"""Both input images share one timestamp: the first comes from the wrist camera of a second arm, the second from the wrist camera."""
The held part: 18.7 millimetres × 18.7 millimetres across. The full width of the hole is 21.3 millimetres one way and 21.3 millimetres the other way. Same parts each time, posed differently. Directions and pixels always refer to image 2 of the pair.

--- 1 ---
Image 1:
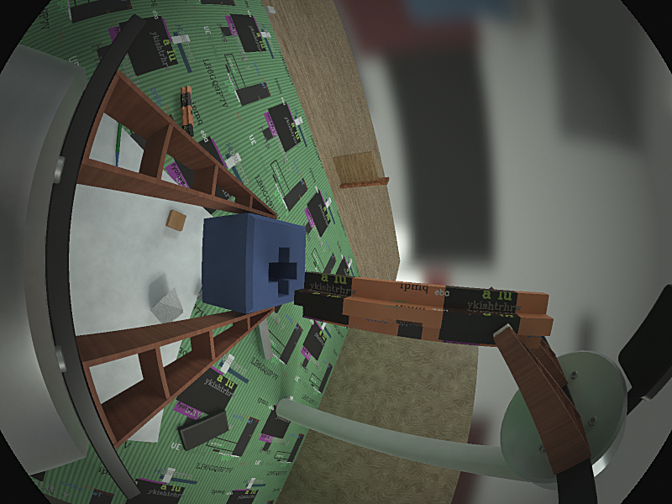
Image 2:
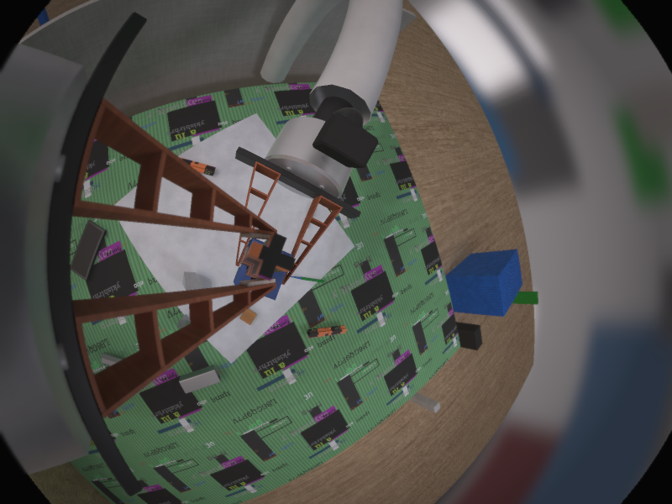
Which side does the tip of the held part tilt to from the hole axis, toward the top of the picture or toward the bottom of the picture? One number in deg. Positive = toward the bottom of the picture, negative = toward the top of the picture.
4
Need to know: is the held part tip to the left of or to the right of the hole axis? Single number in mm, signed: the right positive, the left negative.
-8

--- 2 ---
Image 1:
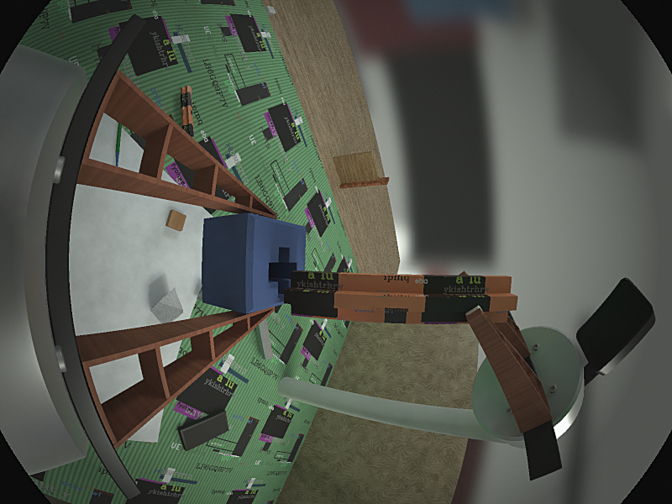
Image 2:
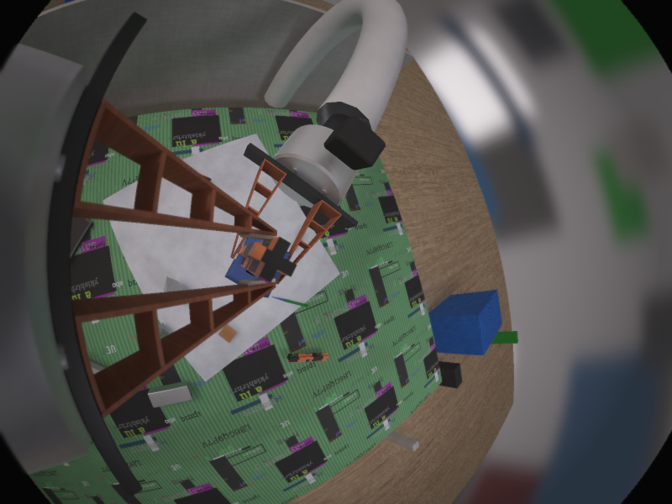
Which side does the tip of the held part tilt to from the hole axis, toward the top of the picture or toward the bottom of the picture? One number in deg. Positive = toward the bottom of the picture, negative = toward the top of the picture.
-9
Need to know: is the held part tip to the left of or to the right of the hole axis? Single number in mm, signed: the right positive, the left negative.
-8
